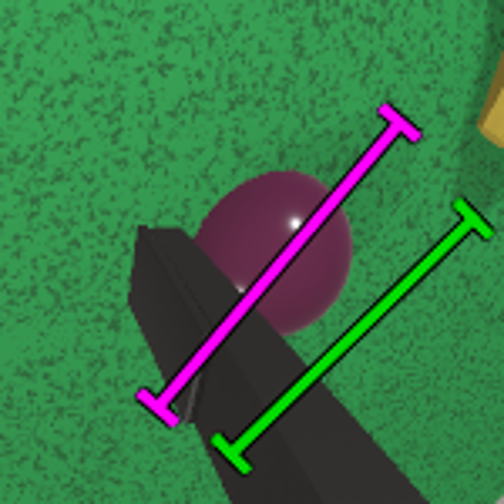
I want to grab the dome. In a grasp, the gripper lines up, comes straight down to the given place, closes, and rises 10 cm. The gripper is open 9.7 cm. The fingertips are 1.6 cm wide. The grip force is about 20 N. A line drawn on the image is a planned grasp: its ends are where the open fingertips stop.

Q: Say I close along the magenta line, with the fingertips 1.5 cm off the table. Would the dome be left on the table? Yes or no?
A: Yes
